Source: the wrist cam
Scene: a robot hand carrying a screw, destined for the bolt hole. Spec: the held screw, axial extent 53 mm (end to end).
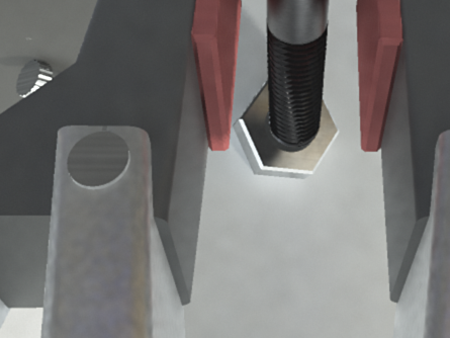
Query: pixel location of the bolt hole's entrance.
(291, 125)

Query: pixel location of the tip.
(294, 124)

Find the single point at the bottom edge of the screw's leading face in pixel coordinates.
(293, 147)

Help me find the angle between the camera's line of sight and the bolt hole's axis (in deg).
21 deg

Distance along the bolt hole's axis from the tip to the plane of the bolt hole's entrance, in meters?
0.008 m

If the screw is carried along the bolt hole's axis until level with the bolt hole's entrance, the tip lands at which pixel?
(280, 136)

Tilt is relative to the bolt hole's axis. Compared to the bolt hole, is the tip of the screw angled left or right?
Right.

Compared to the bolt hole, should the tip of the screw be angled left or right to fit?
Left.

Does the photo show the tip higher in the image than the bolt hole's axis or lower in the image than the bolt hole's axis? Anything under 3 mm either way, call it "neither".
neither

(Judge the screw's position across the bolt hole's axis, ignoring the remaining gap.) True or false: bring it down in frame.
False

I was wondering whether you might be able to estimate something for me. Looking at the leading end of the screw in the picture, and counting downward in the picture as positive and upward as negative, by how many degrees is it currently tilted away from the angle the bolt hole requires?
+15°

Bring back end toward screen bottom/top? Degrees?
Toward screen bottom, 15°

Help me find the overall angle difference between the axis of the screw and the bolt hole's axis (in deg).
22 deg
